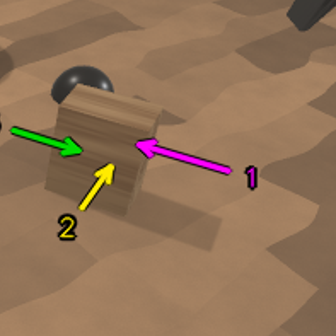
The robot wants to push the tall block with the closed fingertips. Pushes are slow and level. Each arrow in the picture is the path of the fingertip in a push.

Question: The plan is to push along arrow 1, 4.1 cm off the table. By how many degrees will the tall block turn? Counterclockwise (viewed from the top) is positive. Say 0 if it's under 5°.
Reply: 0
